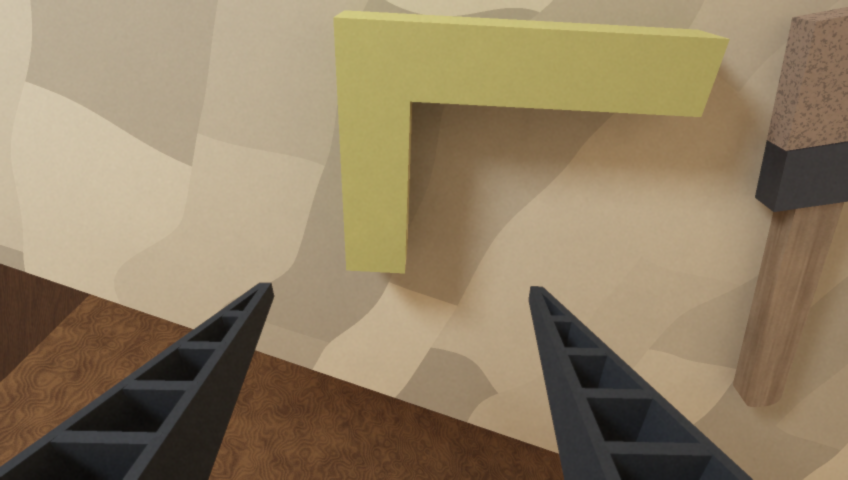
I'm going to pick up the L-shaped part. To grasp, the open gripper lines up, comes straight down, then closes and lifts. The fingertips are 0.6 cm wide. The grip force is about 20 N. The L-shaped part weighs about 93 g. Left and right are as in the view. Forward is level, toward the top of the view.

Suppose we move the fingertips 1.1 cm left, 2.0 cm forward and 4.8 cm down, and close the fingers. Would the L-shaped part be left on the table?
No

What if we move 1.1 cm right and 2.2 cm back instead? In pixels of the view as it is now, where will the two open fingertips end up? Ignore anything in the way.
(315, 340) and (553, 344)

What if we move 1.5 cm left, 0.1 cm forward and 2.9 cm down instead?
(255, 237) and (475, 240)

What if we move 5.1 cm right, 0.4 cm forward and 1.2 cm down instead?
(433, 259) and (678, 262)

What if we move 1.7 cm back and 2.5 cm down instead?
(300, 284) and (512, 287)
